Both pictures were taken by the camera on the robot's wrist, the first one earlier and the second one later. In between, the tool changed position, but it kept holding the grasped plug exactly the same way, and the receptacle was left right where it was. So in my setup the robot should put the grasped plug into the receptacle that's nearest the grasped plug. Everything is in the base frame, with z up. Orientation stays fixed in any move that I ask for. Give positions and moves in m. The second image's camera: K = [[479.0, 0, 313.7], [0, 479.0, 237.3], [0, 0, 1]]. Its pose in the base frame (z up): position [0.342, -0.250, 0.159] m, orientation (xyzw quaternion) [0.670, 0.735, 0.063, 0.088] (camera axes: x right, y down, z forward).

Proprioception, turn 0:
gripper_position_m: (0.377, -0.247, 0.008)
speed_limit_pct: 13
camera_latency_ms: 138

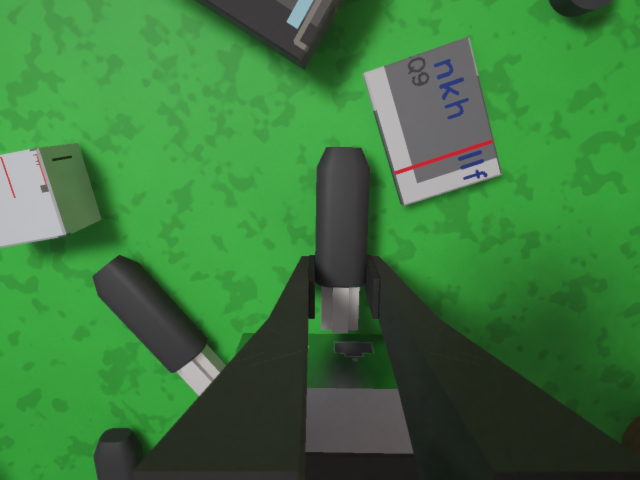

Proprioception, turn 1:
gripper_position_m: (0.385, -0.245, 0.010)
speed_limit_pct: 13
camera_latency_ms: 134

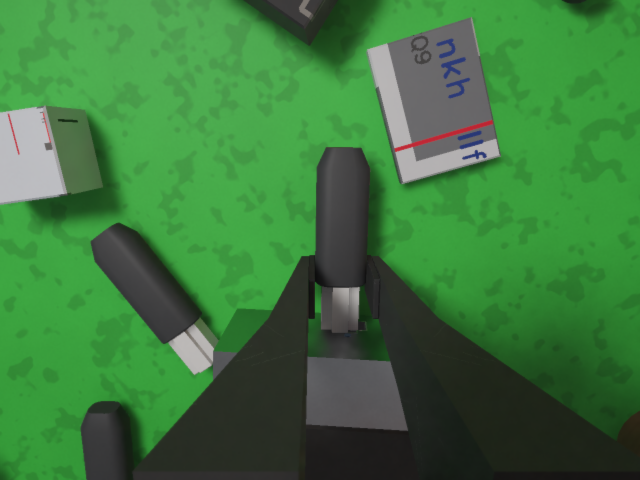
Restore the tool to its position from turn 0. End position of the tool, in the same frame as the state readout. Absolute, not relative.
(0.377, -0.247, 0.008)
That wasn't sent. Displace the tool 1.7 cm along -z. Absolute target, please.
(0.385, -0.245, -0.007)
